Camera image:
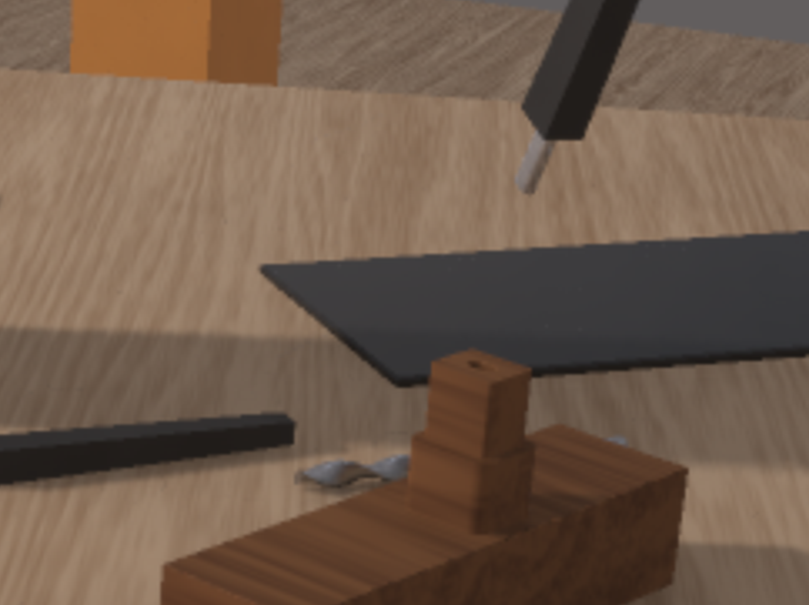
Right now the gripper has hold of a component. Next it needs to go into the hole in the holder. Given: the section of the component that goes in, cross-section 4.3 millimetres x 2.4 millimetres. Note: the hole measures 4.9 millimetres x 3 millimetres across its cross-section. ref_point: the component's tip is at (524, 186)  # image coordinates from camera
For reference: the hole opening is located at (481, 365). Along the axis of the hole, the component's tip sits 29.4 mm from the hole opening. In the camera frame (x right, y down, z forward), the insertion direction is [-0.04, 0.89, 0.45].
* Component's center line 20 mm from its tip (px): (571, 78)
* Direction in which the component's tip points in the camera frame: [-0.25, 0.67, 0.70]
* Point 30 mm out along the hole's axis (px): (500, 180)
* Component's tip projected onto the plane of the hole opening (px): (504, 368)
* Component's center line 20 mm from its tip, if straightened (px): (538, 56)
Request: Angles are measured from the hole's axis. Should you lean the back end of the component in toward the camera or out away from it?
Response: away
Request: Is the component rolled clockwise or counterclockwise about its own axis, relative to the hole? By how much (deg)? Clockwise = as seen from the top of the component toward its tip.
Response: Can't tell exactly from this view: somewhere between 68.0 degrees clockwise and 13.0 degrees clockwise. A closer look or another angle would help.
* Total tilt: 22.6 degrees
